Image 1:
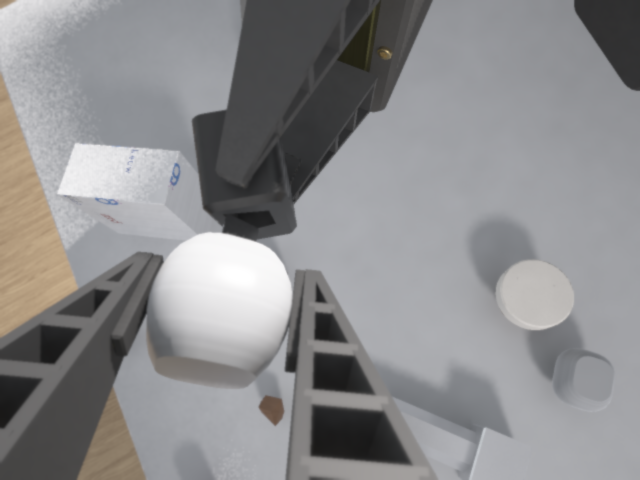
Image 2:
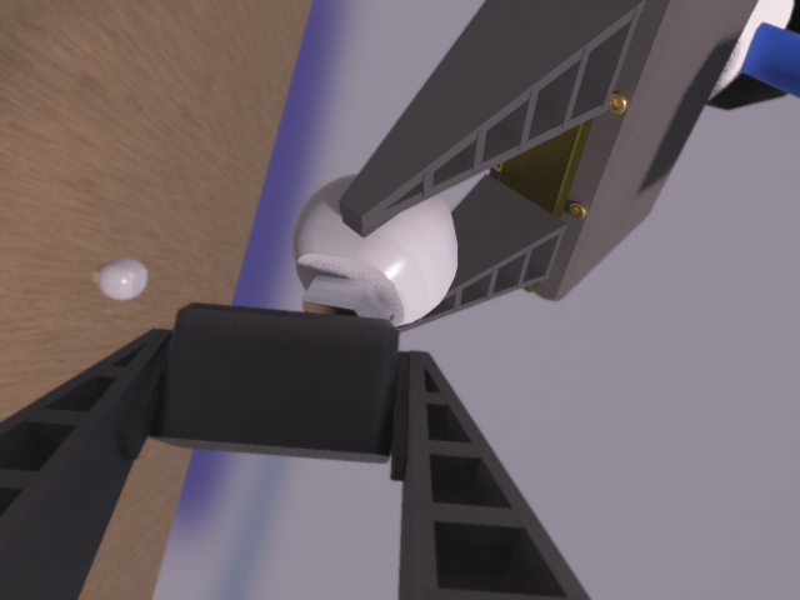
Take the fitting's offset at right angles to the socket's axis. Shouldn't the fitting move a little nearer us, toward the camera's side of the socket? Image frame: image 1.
No
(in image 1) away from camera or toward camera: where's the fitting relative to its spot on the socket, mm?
toward camera, 1.3 mm
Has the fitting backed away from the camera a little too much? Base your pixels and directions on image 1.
No
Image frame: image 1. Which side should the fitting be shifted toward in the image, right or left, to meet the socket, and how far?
Right, 4.3 mm
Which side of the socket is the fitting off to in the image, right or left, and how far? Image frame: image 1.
Left, 4.3 mm
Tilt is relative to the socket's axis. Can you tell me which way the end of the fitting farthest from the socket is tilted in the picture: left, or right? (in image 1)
Left
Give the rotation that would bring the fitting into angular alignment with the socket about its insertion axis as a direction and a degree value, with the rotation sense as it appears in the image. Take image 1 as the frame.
anticlockwise 22 deg
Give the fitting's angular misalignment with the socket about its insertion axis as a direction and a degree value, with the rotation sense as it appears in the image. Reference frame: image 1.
clockwise 22 deg
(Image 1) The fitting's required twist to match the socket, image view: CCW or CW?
CCW
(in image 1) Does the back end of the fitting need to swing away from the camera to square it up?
Yes
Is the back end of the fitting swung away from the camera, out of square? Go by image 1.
No
